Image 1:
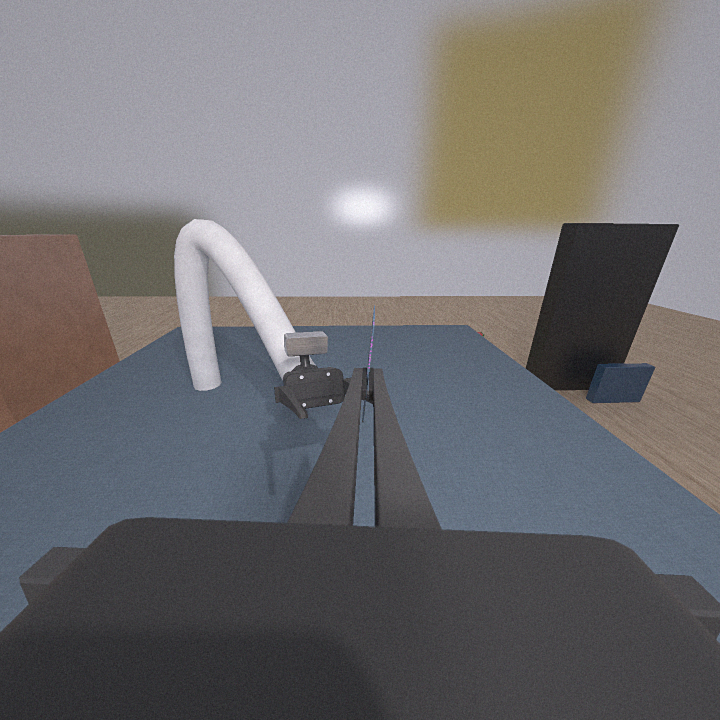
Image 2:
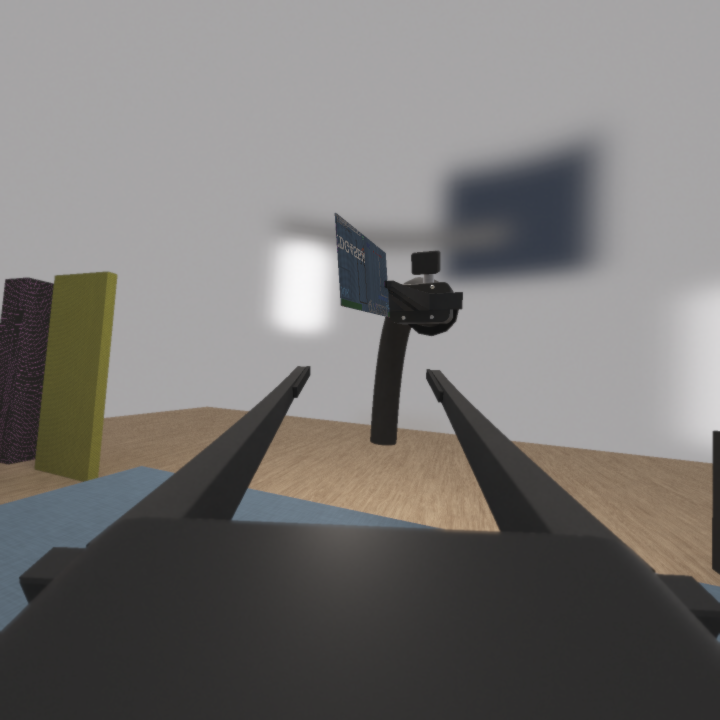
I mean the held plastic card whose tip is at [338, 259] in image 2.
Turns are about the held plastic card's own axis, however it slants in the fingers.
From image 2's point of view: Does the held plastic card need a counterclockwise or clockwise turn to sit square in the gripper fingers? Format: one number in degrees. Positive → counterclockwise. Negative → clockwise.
-5

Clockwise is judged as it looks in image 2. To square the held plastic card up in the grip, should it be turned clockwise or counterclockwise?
clockwise
